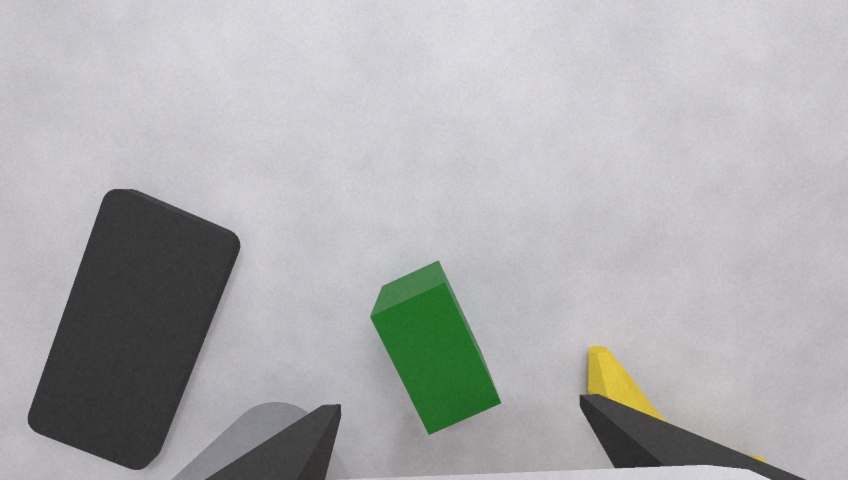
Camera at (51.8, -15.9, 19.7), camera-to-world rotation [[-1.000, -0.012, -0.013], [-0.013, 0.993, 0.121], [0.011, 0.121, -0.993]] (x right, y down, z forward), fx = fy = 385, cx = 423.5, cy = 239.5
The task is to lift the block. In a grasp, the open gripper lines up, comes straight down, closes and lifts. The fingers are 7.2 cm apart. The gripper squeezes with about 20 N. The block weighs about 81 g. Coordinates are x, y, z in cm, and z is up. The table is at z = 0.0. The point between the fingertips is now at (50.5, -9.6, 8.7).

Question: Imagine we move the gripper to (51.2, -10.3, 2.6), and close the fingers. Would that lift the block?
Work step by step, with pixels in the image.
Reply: Open fingertips: (353, 319) and (510, 313)
Their height above the table: 2.6 cm
Way in: clear.
The fingers overlap it by 2.4 cm from their tips.
Width at the pads: 3.8 cm
Once gripped, the pads press on it about 15° from head-on.
Weight: about 81 g
Center of mass: (434, 337), 1.1 cm horizontally from the middle of where it's gripped
The pads can hold that.
Answer: Yes.
